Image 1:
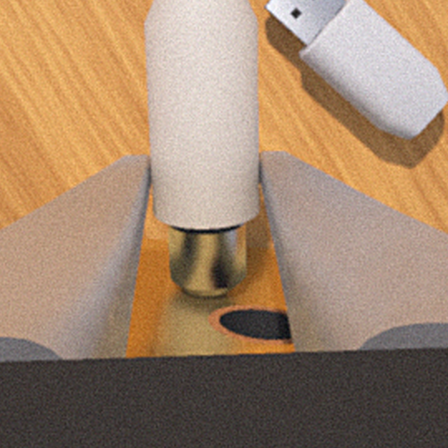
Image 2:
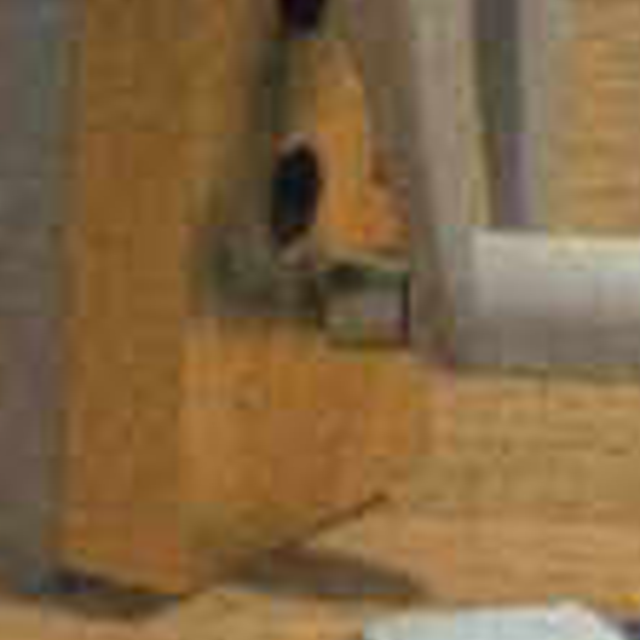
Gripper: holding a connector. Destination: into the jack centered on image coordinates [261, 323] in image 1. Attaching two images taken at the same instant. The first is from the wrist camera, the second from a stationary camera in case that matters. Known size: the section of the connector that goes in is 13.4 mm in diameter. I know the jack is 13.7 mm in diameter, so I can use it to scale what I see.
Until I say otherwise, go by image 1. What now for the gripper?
Tilt the connector's back end 6° right and 7° away from the camera, pivoting on its leading end. Move the connector 9.5 mm right and 14.6 mm towards the camera. Then guide it straight in.
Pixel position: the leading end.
[208, 284]
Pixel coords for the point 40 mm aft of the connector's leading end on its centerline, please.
[202, 59]
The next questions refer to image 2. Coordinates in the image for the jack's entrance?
[294, 195]
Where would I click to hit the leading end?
[329, 298]
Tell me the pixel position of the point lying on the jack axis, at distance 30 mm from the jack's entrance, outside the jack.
[518, 238]
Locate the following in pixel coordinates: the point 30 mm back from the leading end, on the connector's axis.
[561, 309]
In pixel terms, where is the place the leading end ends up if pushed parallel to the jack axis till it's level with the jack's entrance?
[322, 297]
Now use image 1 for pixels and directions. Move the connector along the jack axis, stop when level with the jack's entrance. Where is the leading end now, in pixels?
[207, 289]
